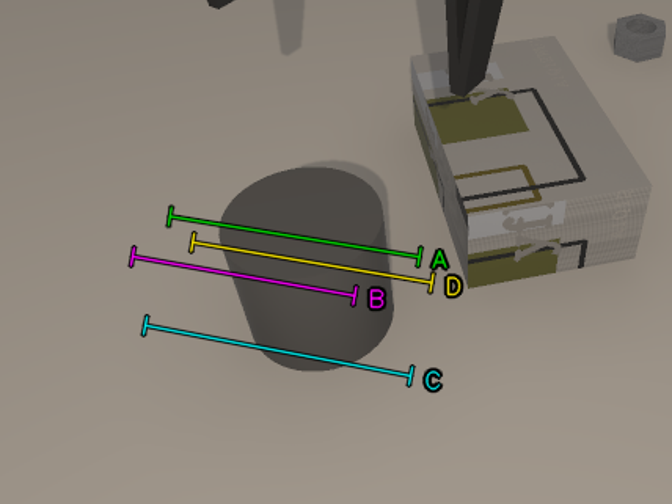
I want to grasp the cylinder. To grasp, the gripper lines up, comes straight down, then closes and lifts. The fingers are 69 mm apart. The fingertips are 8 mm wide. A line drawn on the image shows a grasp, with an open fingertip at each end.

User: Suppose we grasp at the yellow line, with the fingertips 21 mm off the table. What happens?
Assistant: It's held firmly, and lifts cleanly.
